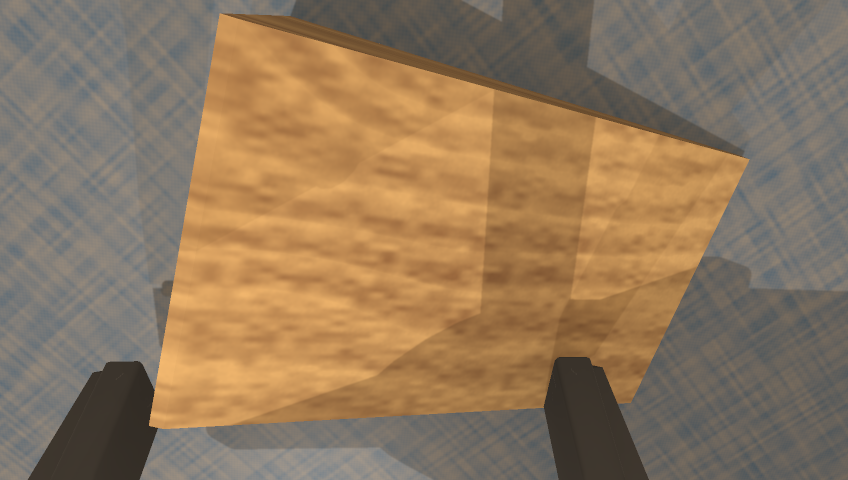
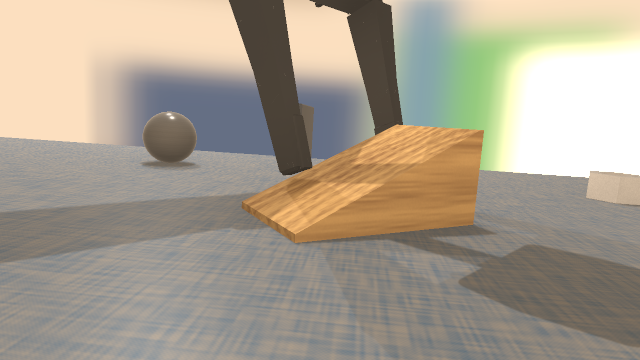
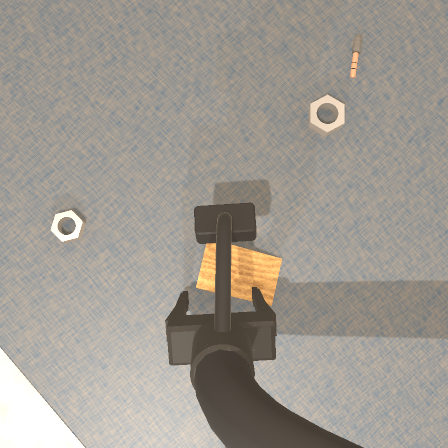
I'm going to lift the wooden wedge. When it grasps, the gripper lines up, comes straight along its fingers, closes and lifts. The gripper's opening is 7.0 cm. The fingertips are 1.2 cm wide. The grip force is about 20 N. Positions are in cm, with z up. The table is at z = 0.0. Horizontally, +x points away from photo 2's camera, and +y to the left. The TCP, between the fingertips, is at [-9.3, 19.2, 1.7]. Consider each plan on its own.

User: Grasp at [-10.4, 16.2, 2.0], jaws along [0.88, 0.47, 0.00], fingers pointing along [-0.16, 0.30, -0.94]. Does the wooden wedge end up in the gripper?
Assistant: Yes.

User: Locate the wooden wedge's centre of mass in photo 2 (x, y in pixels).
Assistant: [380, 184]

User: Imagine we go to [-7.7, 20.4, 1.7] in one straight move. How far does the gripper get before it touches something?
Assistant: All the way

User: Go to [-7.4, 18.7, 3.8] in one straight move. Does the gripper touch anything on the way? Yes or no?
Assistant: No
